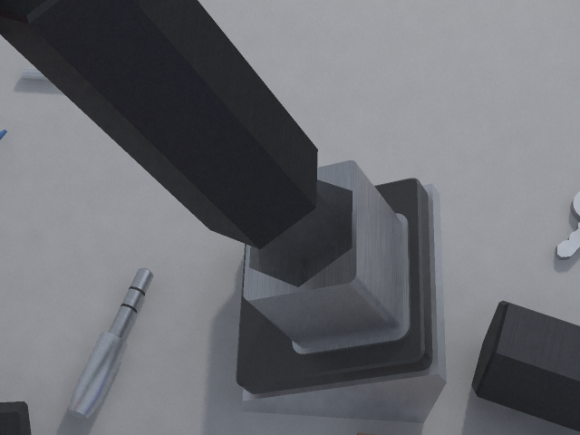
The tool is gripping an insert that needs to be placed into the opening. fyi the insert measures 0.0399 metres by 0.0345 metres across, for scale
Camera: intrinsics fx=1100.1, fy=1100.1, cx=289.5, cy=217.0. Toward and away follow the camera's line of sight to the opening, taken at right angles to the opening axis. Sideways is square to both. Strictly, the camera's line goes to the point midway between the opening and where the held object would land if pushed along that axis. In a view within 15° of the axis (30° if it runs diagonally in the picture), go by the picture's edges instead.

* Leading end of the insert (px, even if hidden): (265, 191)
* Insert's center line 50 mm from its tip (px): (179, 99)
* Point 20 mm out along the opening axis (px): (272, 198)
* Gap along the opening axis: 24.3 mm
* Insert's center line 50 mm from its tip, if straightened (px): (179, 99)
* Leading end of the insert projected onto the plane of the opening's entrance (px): (300, 229)
